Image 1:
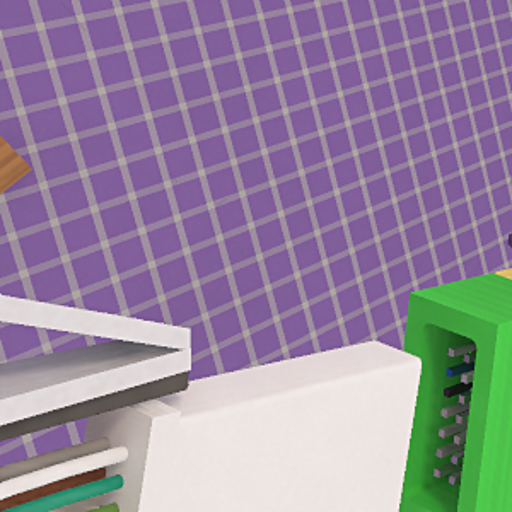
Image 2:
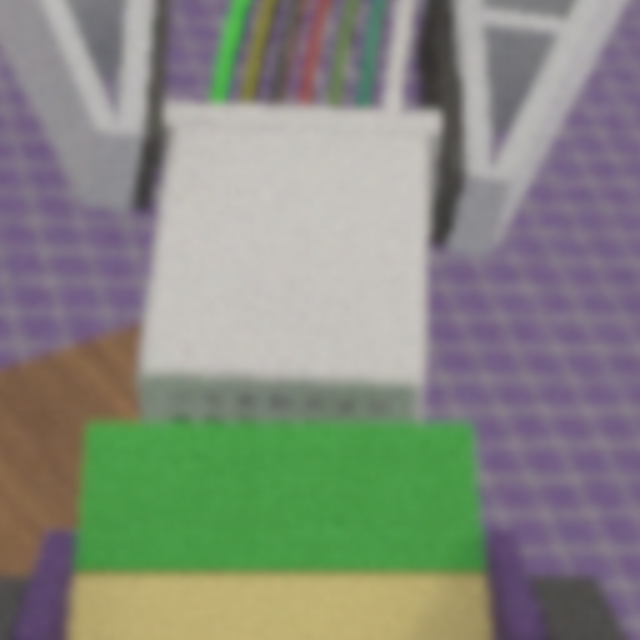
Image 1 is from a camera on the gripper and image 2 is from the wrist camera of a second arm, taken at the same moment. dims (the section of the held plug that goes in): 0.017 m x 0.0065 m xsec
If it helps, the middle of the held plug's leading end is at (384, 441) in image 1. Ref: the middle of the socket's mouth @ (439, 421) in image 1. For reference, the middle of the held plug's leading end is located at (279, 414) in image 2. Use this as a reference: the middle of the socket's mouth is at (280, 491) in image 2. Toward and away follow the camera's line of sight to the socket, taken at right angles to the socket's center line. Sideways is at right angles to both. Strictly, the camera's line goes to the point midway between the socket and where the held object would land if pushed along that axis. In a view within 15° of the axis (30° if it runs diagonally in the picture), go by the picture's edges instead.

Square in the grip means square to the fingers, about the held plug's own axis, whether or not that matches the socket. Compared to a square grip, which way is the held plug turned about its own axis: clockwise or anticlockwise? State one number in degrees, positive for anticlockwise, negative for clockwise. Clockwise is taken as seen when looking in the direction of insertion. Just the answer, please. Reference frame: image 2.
-9
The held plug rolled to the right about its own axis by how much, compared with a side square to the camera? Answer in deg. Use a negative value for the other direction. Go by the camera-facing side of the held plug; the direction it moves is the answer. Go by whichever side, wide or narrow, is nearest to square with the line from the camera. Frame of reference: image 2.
-3
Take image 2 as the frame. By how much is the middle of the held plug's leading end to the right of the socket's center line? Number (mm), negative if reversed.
0
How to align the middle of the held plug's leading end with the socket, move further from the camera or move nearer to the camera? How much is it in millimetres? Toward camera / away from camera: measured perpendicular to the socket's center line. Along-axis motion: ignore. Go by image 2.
0 mm
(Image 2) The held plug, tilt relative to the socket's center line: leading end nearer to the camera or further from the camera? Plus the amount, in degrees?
1° further
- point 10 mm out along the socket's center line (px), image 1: (350, 454)
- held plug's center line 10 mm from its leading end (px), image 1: (286, 473)
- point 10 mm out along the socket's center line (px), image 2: (280, 370)
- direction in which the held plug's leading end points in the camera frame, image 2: [-0.06, 0.67, -0.74]
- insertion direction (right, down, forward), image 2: [0.00, 0.66, -0.75]
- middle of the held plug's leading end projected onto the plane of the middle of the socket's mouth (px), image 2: (279, 492)
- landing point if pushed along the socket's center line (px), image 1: (438, 420)
